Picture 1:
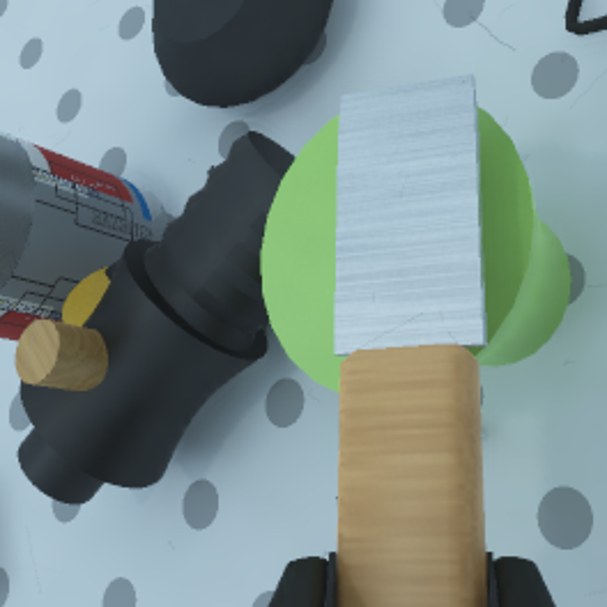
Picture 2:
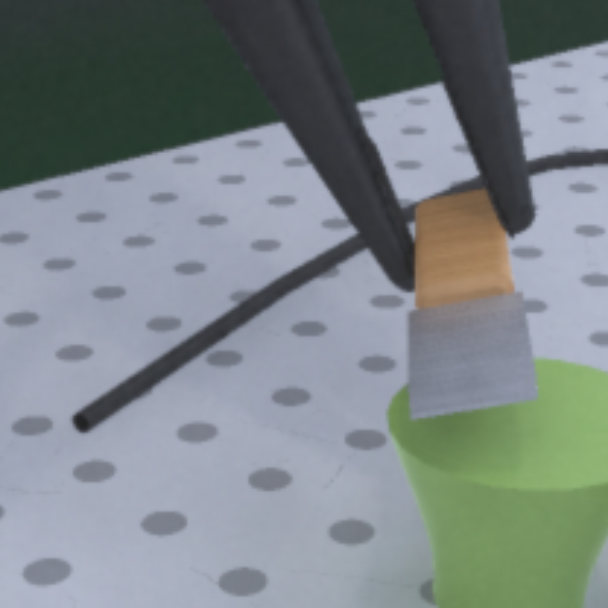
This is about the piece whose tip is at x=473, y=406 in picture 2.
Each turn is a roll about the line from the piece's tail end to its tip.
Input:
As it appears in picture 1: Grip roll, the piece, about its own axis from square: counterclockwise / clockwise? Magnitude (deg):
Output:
Counterclockwise, 19 degrees
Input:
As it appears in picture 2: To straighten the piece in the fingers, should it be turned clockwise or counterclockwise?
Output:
Counterclockwise
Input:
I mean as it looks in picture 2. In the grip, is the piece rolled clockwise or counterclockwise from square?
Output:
Clockwise
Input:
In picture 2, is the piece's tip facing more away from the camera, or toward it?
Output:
Toward
